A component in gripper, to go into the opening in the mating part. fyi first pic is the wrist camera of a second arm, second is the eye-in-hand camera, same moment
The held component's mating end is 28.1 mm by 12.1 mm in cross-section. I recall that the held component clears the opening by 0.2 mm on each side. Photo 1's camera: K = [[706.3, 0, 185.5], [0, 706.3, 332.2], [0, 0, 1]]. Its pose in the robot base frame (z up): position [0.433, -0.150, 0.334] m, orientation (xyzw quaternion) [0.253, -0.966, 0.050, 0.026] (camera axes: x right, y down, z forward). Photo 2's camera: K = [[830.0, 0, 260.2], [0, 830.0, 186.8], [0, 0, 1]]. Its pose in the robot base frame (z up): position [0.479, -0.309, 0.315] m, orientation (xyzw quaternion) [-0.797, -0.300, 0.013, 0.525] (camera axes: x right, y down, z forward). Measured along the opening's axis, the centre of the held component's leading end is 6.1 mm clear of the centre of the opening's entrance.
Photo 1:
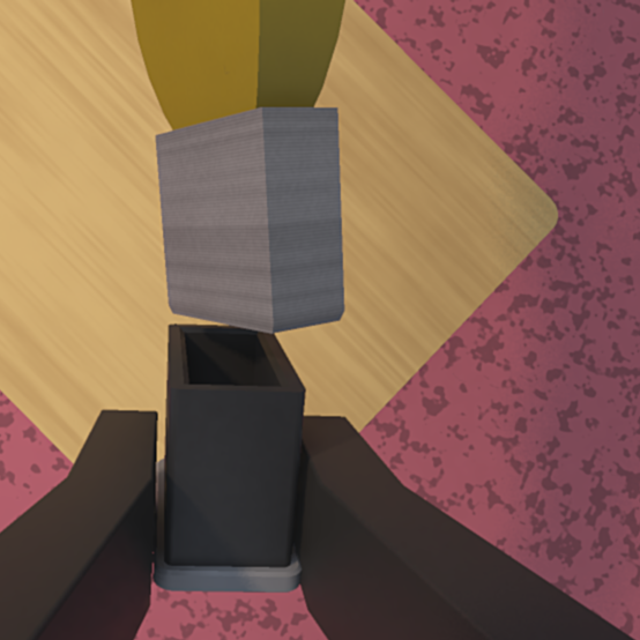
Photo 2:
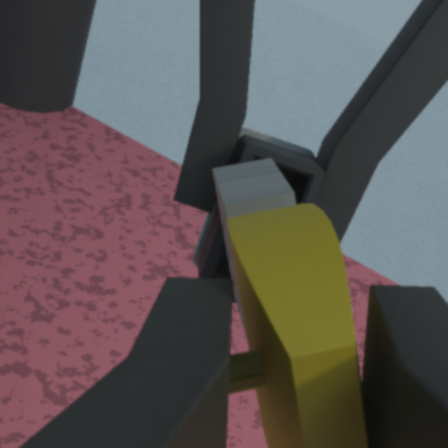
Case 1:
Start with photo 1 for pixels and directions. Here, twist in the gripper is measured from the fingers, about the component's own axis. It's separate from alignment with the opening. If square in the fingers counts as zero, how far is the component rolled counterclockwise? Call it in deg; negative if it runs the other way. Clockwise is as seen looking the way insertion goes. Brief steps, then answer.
Across its leading end, its midline runs from (217, 322) to (280, 311)
Square in the fingers, that would run from (213, 321) to (284, 312)
So it's rolled about 11° counterclockwise
So: 11
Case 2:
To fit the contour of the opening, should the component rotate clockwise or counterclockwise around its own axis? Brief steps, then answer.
Across its leading end, its midline runs from (217, 322) to (280, 311)
Matched to the opening, that would run from (211, 319) to (287, 313)
So it's rolled about 29° counterclockwise
So: Clockwise
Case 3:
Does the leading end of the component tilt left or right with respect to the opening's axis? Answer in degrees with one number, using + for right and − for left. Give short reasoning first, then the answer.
Leading end at (249, 316)
30 mm back along its center line: (237, 109)
If it were straight, that would be at (262, 106)
The difference has a component of 24.9 px left
At about 7.14 px/mm, that's 24.9 / 7.14 = 3.5 mm
Its rear end leans asin(3.5 / 30) = 7° that way, so its leading end points right
So: 7
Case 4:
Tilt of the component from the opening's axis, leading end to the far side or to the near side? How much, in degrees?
Near side, 4 deg
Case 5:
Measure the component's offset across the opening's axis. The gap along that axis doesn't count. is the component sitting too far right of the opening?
yes
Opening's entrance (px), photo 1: (227, 352)
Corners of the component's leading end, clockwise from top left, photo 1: (172, 313), (232, 304), (339, 320), (272, 333)
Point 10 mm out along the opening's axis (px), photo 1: (231, 288)
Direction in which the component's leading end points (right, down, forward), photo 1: [0.07, 0.98, 0.18]
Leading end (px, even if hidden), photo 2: (251, 226)
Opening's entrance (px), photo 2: (260, 230)
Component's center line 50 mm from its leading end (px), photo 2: (293, 325)
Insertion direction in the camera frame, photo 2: [-0.06, -0.14, 0.99]
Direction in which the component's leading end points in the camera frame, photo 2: [-0.14, -0.25, 0.96]
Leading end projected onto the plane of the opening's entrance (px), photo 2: (250, 220)
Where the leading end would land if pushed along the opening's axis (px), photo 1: (247, 355)
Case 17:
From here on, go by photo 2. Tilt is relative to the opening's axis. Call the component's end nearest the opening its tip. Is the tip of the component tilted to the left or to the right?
The tip is tilted to the left.
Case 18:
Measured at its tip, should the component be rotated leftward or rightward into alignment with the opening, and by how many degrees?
Rightward, 4°
